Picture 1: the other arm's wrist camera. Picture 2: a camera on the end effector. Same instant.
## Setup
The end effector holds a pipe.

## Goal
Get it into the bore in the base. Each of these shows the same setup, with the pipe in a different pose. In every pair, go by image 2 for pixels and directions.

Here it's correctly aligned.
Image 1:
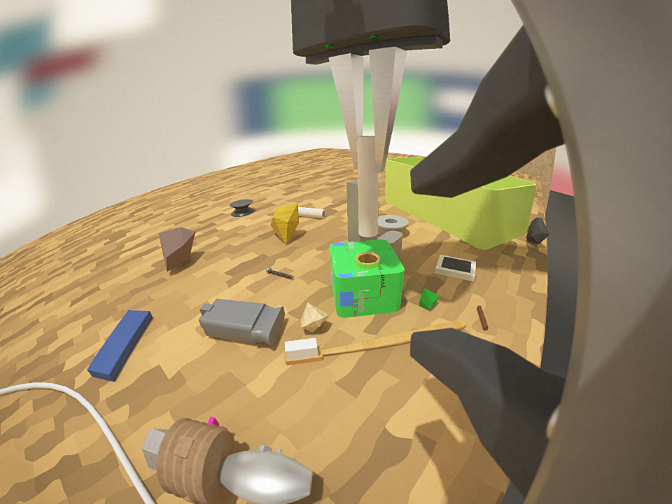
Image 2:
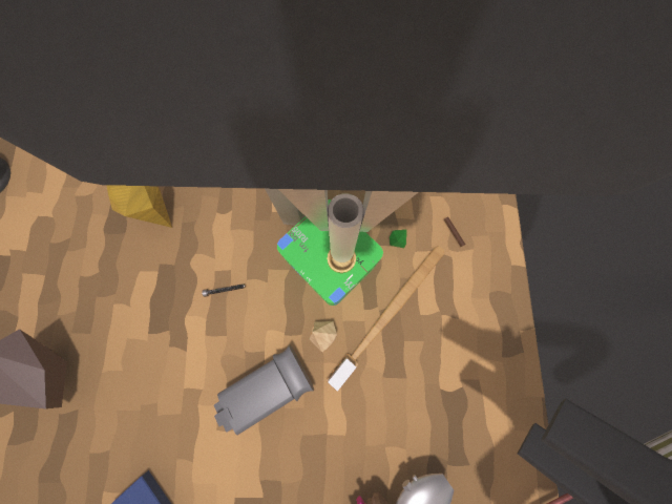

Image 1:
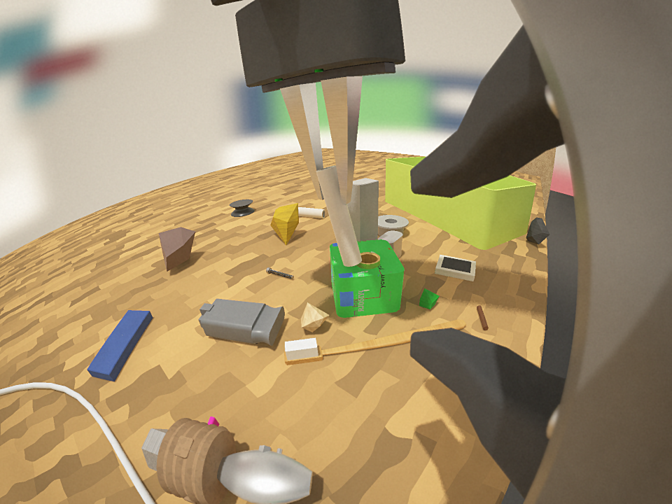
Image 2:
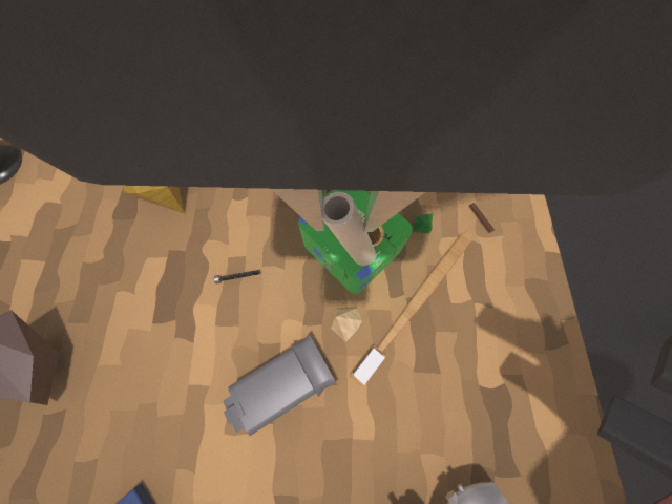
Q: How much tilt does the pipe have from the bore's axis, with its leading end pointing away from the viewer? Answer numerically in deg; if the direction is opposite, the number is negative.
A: +8
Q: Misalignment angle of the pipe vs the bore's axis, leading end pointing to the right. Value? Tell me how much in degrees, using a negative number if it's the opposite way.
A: +12
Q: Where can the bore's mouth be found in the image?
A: (368, 232)

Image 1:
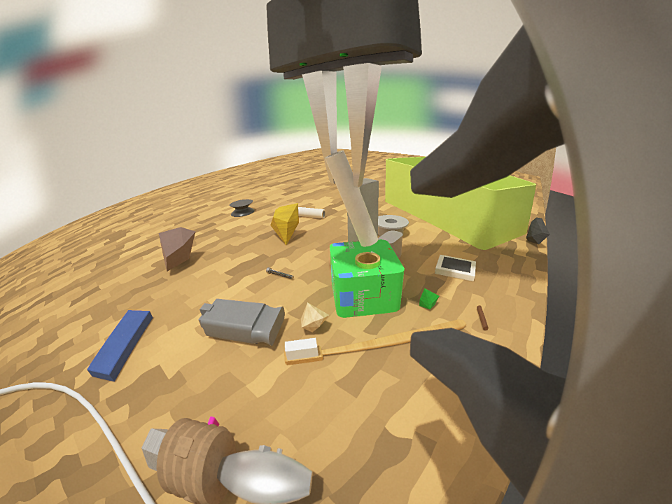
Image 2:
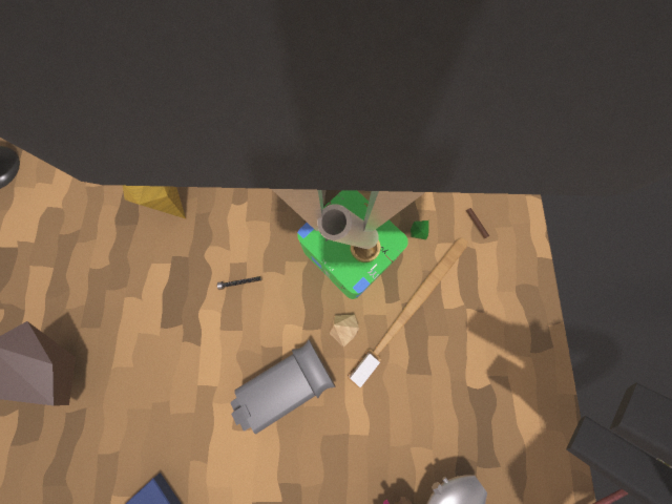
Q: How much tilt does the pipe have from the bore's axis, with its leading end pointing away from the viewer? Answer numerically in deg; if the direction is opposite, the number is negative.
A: +17
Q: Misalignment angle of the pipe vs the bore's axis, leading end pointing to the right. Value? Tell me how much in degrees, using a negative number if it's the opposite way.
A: +11
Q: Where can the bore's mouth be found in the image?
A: (365, 246)

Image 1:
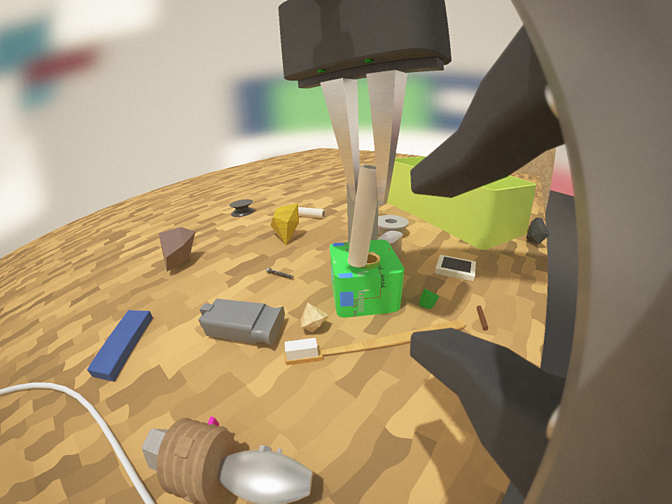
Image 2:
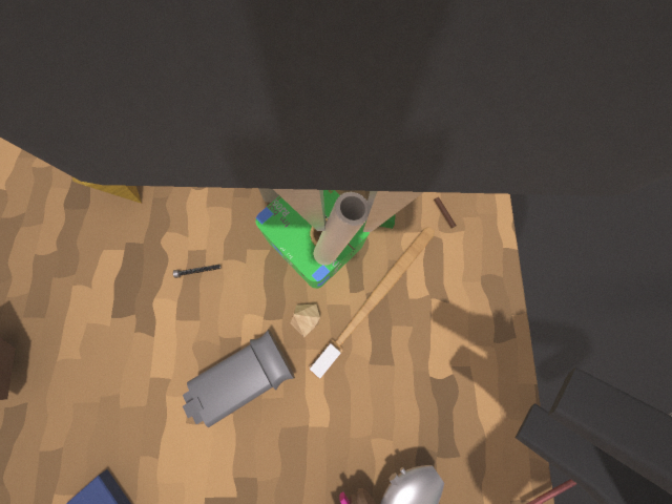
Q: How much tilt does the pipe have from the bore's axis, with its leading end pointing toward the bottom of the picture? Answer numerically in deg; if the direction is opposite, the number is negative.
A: +2
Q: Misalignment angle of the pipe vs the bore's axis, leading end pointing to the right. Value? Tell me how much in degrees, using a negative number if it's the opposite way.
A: -8
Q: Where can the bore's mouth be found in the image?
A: (325, 233)
